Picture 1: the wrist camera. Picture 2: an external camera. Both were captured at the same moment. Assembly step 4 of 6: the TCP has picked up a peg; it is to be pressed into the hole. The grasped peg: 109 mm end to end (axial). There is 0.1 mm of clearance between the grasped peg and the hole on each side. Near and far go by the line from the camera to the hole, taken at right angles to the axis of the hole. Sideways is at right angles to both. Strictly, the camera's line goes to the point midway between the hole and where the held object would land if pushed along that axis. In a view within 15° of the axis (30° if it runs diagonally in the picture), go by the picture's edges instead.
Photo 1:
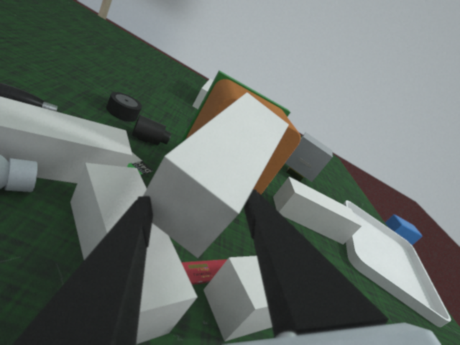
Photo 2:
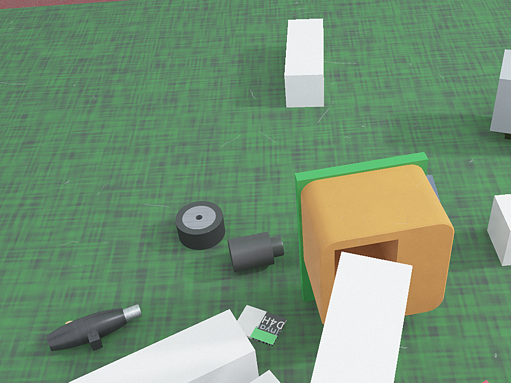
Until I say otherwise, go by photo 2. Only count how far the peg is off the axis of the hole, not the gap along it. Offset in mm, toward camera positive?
17 mm
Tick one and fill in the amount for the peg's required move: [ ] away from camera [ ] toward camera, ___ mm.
Away from camera, 17 mm
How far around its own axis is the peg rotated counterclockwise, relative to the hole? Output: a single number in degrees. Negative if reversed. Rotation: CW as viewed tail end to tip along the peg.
-2
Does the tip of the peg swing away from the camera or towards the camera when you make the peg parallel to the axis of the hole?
away
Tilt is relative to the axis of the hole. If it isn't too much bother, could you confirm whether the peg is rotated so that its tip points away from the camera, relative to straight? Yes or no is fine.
No
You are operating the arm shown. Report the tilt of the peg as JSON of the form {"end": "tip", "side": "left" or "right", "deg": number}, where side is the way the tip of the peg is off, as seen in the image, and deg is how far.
{"end": "tip", "side": "right", "deg": 27}
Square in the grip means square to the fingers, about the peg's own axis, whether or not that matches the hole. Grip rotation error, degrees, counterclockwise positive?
-32°
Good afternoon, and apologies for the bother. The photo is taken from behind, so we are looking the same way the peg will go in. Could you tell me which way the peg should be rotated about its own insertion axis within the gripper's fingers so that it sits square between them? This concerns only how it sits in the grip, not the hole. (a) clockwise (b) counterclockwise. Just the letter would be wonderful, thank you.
b
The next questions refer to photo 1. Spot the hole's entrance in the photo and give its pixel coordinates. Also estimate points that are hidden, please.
[239, 135]
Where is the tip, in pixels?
[253, 127]
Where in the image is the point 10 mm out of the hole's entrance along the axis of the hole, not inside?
[241, 140]
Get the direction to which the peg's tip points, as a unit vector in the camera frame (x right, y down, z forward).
[0.35, -0.46, 0.82]
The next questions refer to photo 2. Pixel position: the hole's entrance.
[365, 266]
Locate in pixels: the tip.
[374, 276]
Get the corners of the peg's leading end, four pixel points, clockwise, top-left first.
[341, 251], [412, 265], [404, 299], [339, 286]
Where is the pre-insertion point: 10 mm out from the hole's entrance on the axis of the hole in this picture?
[370, 279]
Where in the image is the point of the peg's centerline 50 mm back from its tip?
[357, 361]
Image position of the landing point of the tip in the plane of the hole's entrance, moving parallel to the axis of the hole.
[362, 246]
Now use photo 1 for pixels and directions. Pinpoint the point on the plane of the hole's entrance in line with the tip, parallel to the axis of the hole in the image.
[248, 116]
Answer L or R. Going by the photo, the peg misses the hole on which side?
R
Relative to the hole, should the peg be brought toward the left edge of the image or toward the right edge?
It should be brought toward the left edge.
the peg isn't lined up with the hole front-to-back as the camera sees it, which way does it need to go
back, away from the camera
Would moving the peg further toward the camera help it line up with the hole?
No
